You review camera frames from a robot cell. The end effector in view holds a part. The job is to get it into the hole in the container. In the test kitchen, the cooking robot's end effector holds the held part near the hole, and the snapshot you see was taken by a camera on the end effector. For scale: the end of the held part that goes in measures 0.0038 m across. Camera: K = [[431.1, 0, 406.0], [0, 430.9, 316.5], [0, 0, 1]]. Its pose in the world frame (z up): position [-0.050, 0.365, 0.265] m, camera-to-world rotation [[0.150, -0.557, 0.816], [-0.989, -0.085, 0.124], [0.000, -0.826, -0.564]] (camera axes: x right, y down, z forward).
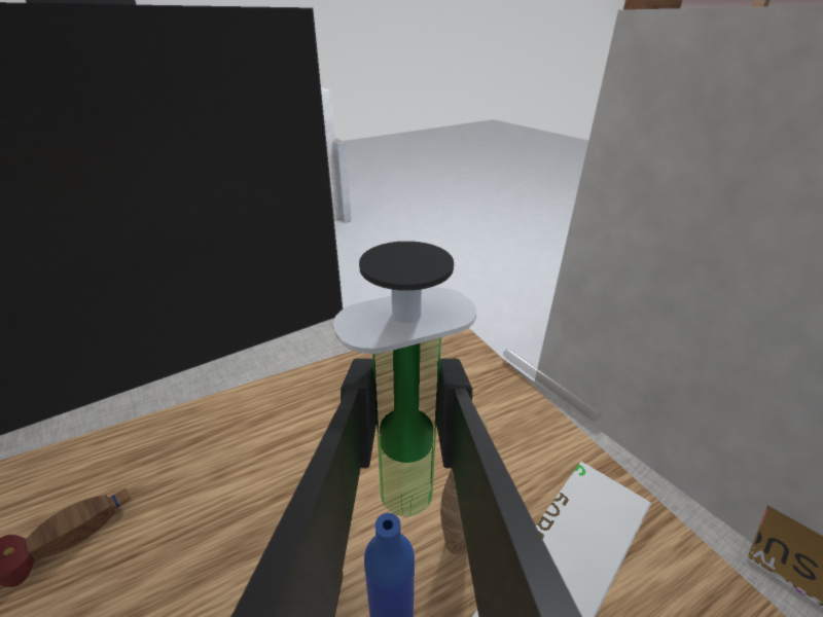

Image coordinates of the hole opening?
[387, 524]
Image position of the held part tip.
[406, 514]
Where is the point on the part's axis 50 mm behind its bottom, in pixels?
[406, 418]
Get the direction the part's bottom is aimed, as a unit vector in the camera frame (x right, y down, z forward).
[0.00, 0.83, 0.56]
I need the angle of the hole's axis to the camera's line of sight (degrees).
30°
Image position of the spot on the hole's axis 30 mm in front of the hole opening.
[385, 478]
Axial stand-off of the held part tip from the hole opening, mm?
18.4 mm
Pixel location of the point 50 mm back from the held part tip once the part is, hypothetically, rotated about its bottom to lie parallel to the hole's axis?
[406, 418]
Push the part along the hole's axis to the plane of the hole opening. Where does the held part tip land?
[406, 540]
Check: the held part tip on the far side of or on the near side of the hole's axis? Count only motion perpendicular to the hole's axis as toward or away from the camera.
Near side
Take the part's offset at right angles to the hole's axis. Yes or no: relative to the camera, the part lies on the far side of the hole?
No
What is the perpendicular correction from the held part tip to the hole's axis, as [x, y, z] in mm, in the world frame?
[5.3, 8.4, 0.0]
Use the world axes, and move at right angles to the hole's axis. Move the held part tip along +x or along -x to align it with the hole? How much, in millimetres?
+x, 5.3 mm
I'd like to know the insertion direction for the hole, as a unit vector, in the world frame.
[0.00, 0.00, -1.00]
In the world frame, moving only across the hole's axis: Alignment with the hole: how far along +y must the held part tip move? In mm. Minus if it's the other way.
8.4
